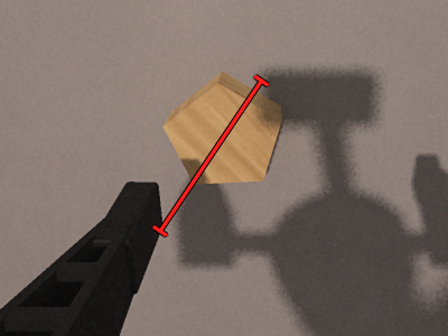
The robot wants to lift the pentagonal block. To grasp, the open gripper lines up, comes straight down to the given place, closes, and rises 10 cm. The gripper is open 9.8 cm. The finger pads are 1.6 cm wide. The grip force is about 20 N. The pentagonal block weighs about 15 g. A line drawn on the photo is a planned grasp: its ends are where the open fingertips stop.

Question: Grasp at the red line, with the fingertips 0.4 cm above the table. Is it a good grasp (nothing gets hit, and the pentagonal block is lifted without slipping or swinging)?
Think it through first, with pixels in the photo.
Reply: Open fingertips: (160, 231) and (261, 80)
Way in: clear.
The fingers overlap it by 1.1 cm from their tips.
Width at the pads: 4.7 cm
Once gripped, the pads press on it head-on.
Weight: about 15 g
Center of mass: (226, 132), 0.2 cm horizontally from the middle of where it's gripped
The pads can hold that.
Answer: Yes
